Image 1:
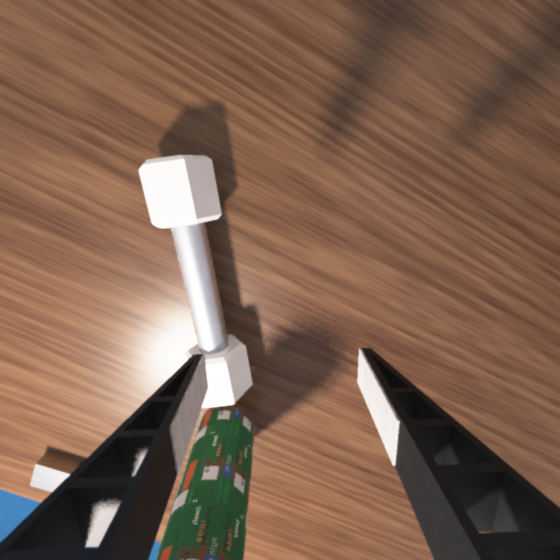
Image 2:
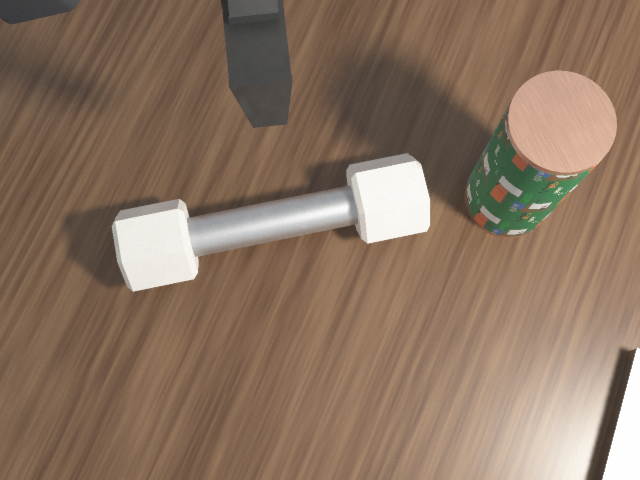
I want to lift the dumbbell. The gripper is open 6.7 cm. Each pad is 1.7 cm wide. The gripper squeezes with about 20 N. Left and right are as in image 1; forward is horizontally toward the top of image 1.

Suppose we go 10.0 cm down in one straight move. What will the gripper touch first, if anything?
Nothing
